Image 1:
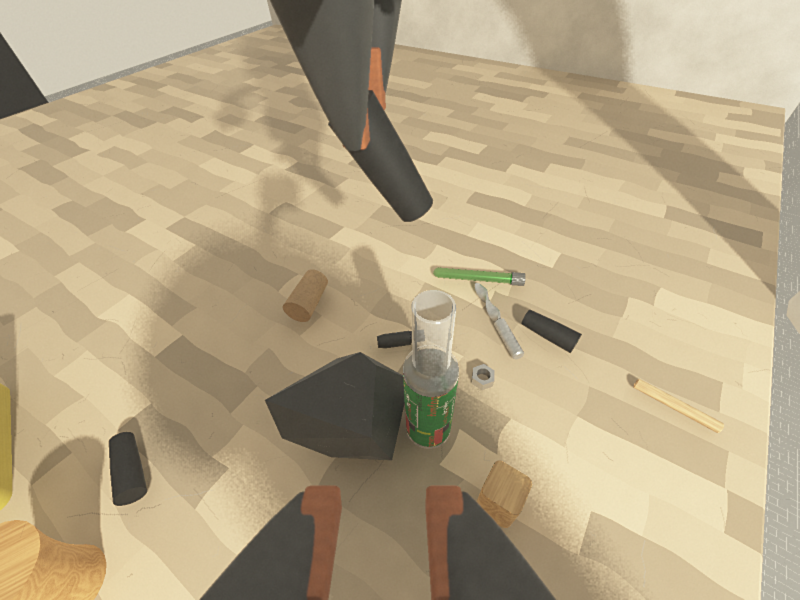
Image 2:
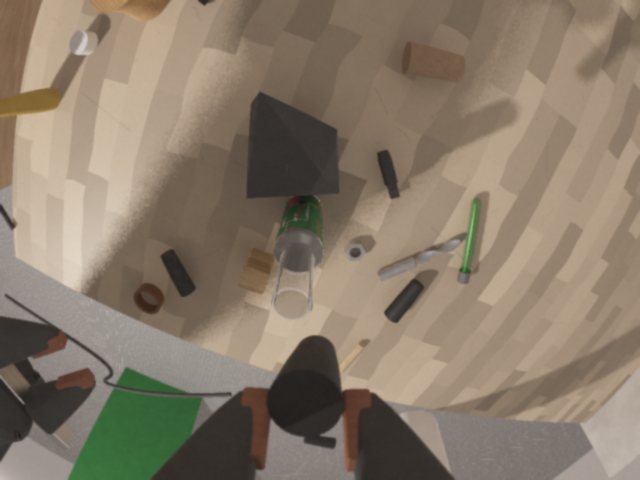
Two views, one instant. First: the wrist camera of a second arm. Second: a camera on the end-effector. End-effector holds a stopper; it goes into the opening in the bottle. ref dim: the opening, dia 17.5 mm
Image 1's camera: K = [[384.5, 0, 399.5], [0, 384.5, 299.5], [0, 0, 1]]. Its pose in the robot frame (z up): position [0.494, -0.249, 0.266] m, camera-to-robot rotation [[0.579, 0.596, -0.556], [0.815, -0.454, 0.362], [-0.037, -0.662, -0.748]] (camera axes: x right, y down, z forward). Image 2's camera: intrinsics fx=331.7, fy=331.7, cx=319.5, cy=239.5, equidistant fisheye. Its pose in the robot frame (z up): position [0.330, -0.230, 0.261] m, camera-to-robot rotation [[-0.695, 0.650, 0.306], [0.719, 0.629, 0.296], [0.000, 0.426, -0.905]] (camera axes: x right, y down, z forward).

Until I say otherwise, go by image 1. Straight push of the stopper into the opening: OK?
No. Tilt the stopper's tail end 29 deg right, pivoting on its tip. Move the stopper 0.79 cm right and 1.31 cm to the near side. Then slide it straight in.
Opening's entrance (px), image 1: [433, 305]
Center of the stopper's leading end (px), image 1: [416, 208]
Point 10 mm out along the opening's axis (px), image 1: [434, 290]
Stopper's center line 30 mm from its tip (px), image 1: [374, 144]
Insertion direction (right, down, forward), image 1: [0.04, 0.66, 0.75]
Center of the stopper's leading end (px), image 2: [315, 354]
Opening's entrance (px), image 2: [291, 304]
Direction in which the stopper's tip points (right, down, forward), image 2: [0.05, 0.07, 1.00]
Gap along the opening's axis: 4.31 cm
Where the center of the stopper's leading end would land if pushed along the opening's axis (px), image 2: [316, 288]
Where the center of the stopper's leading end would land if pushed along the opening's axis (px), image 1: [417, 284]

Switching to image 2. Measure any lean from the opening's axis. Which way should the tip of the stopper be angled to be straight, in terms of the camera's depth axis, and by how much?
Toward the camera, 29°

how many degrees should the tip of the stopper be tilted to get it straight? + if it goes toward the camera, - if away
+29°
